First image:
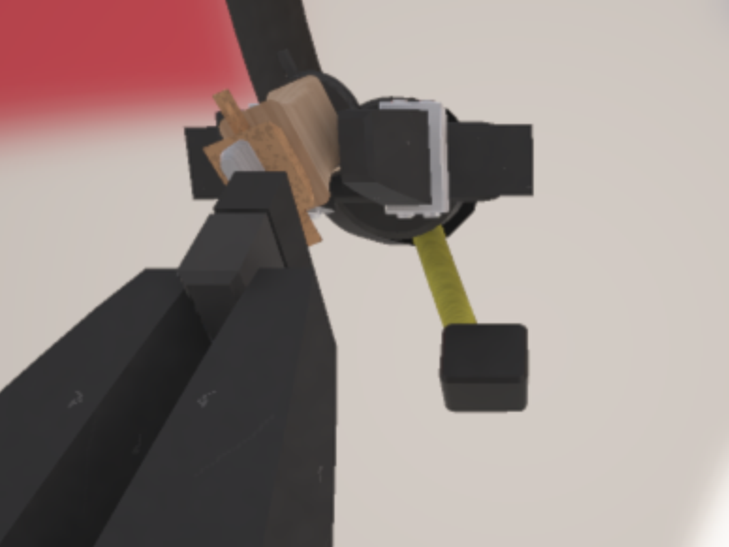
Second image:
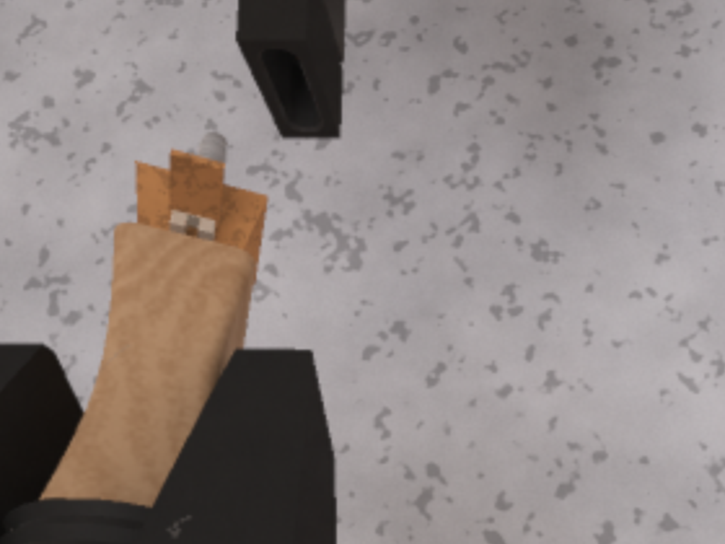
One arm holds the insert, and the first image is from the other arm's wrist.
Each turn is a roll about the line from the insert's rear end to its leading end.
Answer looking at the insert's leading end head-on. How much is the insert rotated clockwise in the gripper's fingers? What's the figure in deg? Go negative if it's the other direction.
-20
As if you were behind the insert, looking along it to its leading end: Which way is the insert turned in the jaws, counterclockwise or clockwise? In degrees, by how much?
20° clockwise
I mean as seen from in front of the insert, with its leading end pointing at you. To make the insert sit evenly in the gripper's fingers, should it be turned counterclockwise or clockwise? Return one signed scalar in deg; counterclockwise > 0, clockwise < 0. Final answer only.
-20
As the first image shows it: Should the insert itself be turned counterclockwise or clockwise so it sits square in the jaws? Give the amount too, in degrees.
20° clockwise
